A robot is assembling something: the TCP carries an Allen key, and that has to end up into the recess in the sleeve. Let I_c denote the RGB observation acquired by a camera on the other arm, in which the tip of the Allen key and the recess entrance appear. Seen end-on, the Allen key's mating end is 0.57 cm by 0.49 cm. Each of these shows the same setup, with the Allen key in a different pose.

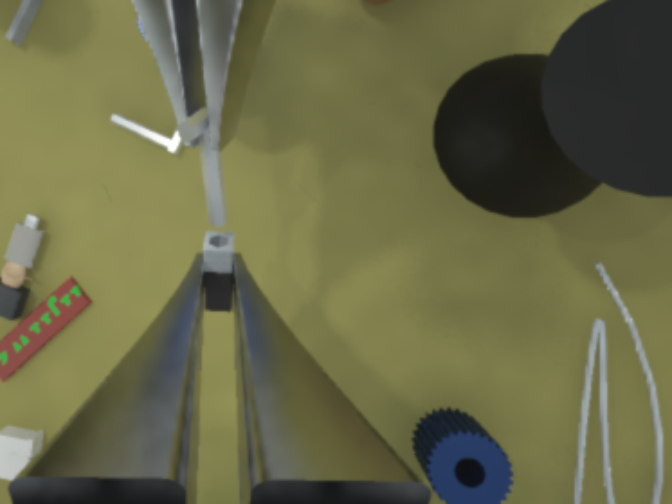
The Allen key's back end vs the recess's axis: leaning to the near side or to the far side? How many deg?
2 degrees to the far side

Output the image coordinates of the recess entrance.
[218, 241]

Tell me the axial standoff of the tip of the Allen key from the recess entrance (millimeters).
5.5

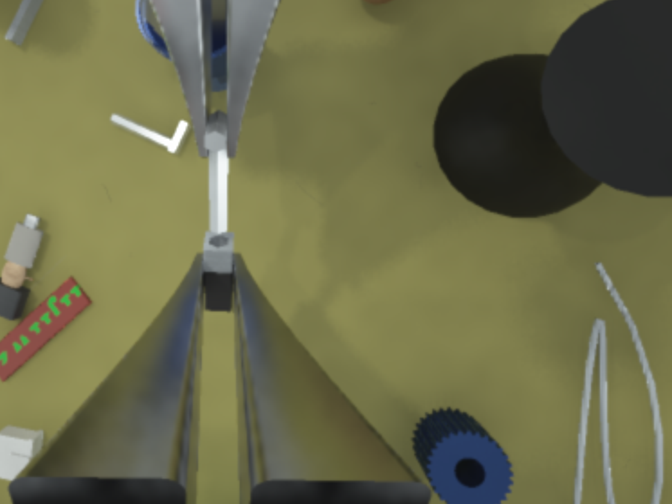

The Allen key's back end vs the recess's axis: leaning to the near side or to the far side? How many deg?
0 degrees

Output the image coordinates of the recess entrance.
[218, 241]

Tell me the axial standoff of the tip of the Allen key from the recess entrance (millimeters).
4.3
